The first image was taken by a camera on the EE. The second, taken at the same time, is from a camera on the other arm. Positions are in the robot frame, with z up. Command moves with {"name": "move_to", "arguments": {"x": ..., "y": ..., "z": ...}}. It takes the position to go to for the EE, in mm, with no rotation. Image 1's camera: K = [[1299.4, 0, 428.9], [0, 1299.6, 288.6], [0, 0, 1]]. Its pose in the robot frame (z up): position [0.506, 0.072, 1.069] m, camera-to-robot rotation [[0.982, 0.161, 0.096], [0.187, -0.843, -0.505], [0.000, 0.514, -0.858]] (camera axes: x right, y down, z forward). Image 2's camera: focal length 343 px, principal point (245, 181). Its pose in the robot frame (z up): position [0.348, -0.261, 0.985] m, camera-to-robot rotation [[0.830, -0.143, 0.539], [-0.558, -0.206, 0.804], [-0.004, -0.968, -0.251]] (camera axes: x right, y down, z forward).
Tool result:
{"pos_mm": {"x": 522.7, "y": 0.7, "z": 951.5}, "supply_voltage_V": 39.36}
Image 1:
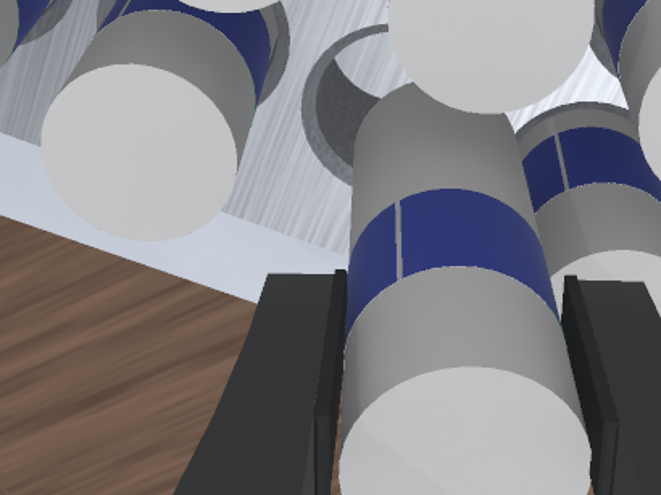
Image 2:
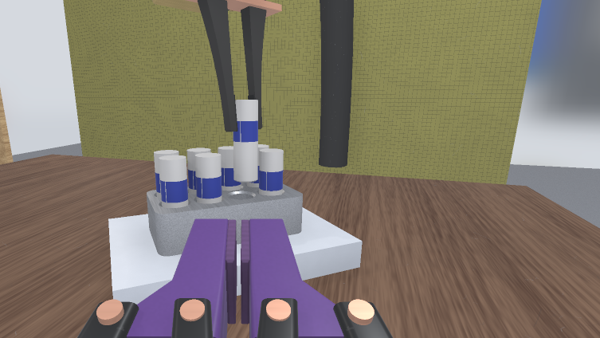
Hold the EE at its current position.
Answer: {"name": "move_to", "arguments": {"x": 522.7, "y": 0.7, "z": 951.5}}
